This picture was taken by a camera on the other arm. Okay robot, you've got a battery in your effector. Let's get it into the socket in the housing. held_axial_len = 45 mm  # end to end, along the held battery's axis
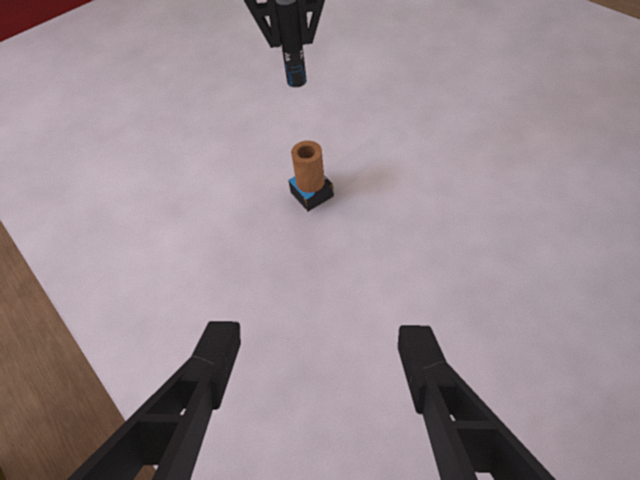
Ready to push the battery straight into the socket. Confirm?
Yes. It's lined up and straight, so push it straight in.
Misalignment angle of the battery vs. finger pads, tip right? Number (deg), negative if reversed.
0
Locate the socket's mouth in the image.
[306, 151]
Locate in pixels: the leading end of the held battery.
[296, 81]
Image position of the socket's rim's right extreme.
[315, 150]
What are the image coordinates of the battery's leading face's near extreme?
[297, 87]
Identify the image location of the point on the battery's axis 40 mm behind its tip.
[287, 7]
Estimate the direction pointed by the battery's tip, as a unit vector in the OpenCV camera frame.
[0.07, 0.58, 0.81]
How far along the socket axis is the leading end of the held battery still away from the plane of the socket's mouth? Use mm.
50.7 mm
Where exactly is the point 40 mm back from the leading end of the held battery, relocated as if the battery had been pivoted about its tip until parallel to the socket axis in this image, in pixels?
[287, 7]
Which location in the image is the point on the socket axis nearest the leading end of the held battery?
[297, 81]
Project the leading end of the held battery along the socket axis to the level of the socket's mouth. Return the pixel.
[306, 151]
